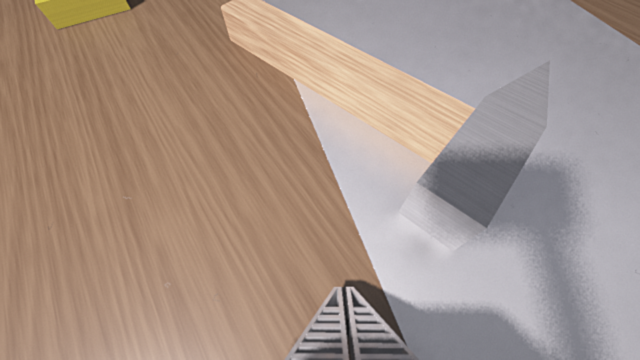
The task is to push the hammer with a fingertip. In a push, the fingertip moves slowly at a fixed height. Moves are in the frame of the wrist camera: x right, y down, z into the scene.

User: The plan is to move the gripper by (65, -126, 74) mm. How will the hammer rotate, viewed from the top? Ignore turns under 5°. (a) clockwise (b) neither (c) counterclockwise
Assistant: a
